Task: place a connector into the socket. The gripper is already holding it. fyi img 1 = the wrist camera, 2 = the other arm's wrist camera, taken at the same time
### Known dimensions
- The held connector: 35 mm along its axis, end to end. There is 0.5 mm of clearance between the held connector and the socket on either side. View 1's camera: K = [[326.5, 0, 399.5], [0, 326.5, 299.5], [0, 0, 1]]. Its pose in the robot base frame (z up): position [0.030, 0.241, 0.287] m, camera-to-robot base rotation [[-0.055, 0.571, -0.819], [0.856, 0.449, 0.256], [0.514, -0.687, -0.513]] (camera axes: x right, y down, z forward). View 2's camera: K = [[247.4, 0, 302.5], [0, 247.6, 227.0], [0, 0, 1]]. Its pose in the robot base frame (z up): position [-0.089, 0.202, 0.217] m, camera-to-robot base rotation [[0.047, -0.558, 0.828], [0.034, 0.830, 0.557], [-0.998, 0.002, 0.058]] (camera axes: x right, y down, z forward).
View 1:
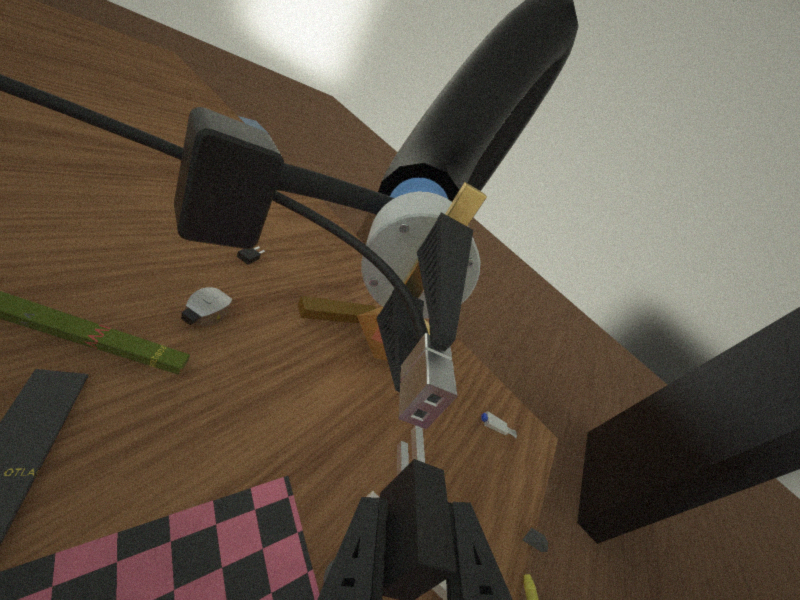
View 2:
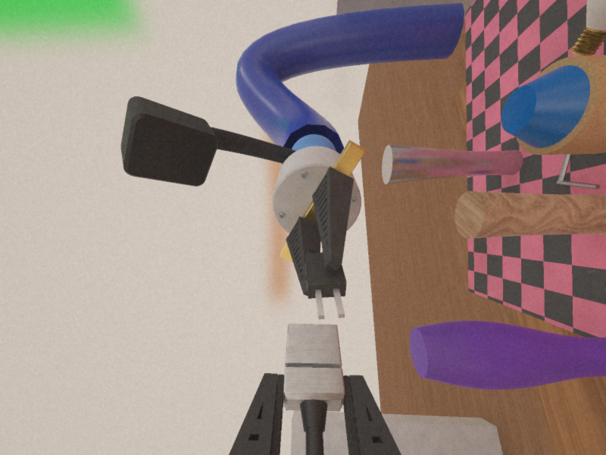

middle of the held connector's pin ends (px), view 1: (409, 436)
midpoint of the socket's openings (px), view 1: (427, 407)
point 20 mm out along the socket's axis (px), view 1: (429, 473)
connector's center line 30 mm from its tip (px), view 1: (413, 556)
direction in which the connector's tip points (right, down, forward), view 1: [0.00, -0.50, 0.87]
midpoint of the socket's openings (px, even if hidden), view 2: (312, 332)
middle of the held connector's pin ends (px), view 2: (331, 316)
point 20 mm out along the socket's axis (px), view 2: (311, 291)
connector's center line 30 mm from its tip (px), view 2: (322, 265)
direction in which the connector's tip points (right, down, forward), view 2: [0.05, 0.55, -0.83]
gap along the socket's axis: 5.9 mm
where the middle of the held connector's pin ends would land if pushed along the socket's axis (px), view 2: (332, 330)
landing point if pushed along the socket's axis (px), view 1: (409, 420)
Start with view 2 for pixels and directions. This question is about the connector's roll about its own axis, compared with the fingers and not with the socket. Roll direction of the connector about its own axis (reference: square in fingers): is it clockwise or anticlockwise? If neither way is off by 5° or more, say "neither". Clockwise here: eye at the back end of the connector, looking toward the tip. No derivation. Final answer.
clockwise
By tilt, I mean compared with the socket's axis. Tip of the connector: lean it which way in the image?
Left
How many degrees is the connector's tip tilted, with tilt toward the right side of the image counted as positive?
4°
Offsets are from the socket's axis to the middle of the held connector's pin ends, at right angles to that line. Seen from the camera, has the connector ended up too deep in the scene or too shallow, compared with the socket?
Too shallow
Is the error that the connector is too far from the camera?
No
